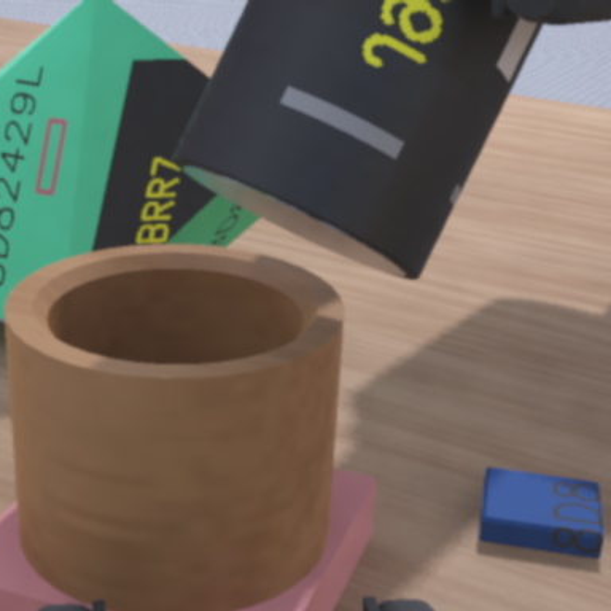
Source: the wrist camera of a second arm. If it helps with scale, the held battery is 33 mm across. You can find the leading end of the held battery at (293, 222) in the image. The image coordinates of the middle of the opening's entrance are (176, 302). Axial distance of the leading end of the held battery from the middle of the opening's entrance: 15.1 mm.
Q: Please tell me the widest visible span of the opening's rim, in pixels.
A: 256 px
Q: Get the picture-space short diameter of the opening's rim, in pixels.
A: 101 px
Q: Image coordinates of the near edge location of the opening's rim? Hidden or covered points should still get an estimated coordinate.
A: (168, 357)
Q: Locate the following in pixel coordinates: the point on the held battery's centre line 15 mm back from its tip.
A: (348, 110)
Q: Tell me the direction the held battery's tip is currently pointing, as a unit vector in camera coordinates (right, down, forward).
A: [-0.44, 0.90, 0.04]
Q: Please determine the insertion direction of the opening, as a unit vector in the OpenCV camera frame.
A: [-0.03, 0.90, 0.44]
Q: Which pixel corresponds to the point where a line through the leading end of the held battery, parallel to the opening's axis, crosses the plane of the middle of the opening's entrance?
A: (287, 336)
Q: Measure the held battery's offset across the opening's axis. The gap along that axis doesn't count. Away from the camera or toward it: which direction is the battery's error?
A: Toward the camera.
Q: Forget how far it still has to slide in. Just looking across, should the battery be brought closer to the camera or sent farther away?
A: farther away
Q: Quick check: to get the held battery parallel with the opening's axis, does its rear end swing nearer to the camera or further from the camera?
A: Nearer
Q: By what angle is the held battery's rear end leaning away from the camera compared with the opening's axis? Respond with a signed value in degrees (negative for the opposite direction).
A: 23
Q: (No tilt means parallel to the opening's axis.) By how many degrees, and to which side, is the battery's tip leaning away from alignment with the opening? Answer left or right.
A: 24 degrees, left
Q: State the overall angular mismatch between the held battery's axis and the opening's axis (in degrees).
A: 33 degrees
